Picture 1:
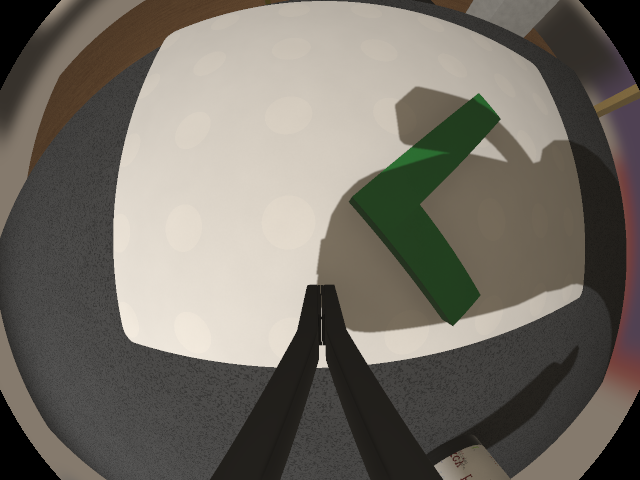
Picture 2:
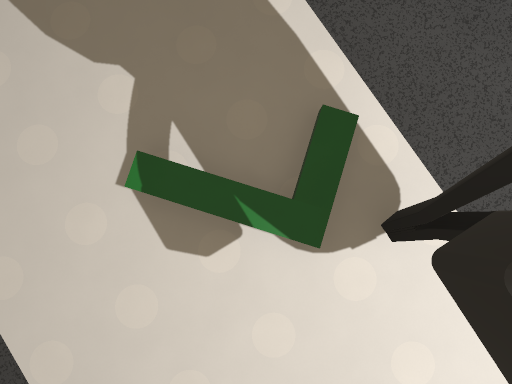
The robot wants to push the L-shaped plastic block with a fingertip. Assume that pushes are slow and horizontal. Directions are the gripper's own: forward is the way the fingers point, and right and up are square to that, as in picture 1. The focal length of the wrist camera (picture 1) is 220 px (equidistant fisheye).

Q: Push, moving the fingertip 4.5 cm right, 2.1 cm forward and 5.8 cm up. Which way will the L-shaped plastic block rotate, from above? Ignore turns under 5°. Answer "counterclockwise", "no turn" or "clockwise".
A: clockwise
